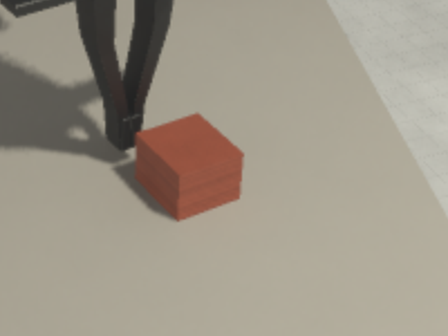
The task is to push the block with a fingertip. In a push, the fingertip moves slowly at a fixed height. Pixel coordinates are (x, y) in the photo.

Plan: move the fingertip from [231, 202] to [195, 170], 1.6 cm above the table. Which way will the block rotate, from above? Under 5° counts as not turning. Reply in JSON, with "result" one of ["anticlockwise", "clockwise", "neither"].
{"result": "neither"}
